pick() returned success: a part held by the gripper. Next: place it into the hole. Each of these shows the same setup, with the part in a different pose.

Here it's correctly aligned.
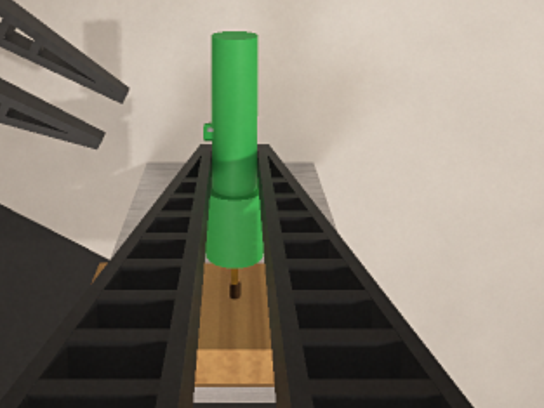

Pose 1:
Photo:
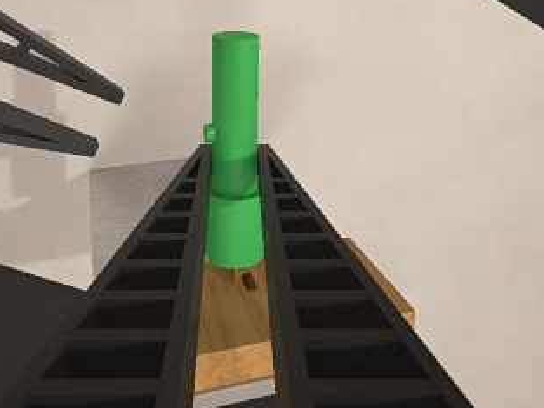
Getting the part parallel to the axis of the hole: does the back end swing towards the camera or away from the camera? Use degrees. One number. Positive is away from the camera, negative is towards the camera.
-1
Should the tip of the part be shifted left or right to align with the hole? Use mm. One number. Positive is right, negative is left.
4.4
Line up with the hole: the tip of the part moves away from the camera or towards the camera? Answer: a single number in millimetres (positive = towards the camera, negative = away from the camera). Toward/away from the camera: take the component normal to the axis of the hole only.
1.8
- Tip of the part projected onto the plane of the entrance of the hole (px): (233,277)

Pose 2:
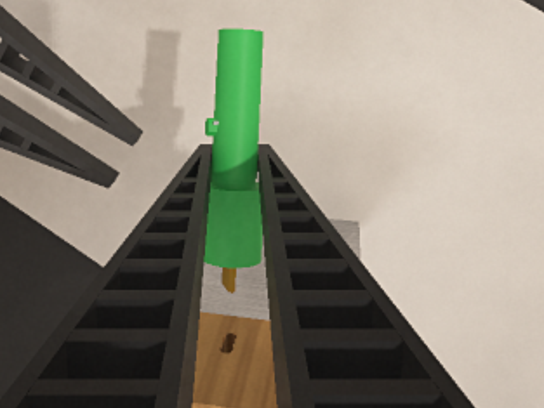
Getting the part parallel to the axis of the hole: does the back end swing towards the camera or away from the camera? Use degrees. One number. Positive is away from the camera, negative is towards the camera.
-9
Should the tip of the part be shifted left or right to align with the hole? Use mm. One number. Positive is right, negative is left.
0.4
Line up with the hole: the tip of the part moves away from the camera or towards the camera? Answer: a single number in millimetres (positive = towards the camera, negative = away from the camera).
-5.9
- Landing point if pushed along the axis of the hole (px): (227,354)

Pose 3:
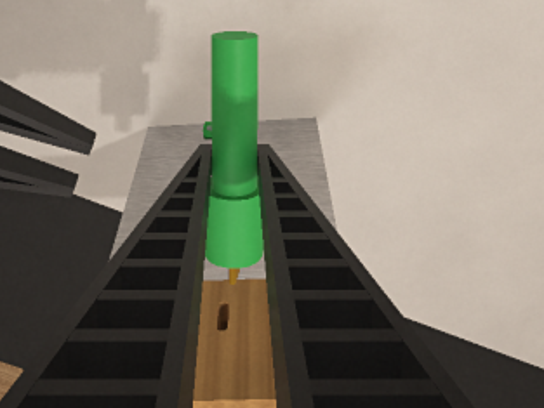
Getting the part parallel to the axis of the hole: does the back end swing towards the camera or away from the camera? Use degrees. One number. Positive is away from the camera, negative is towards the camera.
-14
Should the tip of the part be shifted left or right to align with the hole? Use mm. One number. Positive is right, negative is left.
-4.9
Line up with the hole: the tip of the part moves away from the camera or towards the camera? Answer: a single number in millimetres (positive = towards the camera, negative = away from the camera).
2.0
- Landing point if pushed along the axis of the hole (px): (238,307)

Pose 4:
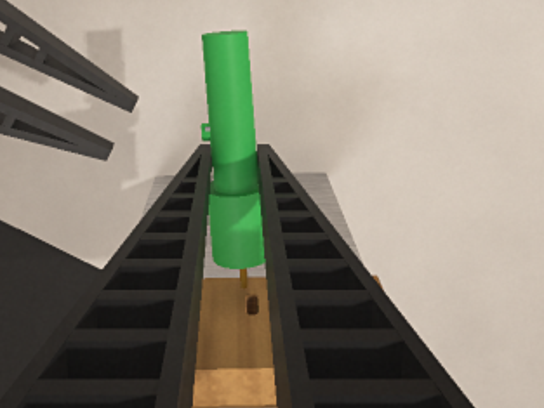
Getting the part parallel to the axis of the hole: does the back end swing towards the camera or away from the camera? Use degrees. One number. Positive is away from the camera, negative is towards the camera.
-4
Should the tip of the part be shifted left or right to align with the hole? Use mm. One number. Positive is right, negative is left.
2.1
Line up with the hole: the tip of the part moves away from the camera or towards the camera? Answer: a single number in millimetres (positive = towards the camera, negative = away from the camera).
4.0
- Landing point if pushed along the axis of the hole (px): (244,295)

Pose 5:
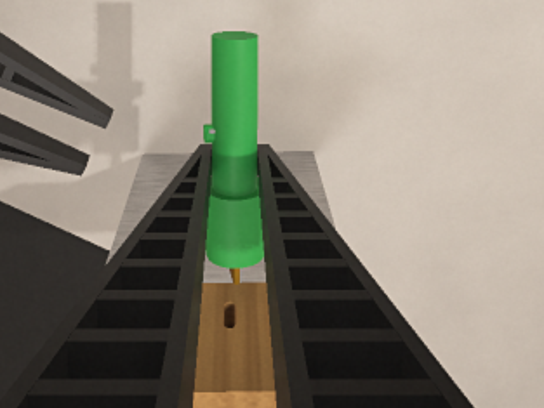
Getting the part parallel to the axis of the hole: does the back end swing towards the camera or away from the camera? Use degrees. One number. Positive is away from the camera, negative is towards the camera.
-5
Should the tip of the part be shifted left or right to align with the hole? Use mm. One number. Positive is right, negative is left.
-1.6
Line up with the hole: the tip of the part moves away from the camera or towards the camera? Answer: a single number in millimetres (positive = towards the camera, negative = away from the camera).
8.0
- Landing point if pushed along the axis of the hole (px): (235,295)

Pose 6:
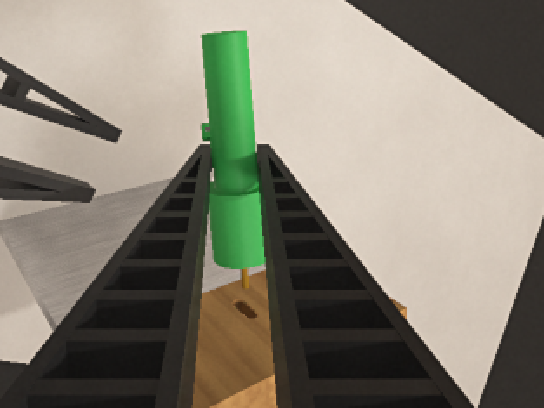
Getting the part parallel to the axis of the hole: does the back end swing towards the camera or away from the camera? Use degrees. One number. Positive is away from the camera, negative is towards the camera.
-5
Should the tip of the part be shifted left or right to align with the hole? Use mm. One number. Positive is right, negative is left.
-0.1
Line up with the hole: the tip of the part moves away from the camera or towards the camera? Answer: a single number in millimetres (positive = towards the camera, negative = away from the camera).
0.0
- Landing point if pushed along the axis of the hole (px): (245,308)

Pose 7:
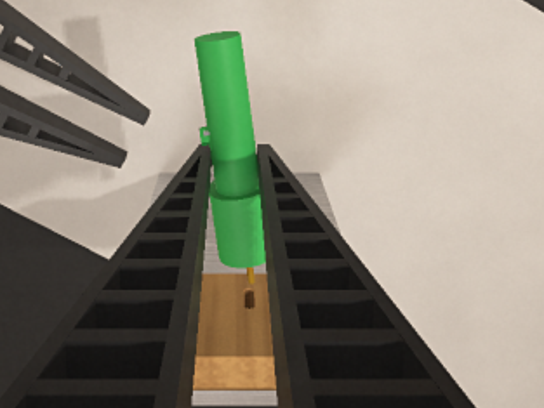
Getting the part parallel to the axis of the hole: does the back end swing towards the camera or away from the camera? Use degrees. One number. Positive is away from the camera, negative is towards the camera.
0
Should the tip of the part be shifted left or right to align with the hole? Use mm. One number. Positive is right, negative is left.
-0.5
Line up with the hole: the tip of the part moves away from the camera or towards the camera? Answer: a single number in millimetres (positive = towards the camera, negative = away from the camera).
-10.8
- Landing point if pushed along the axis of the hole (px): (250,319)
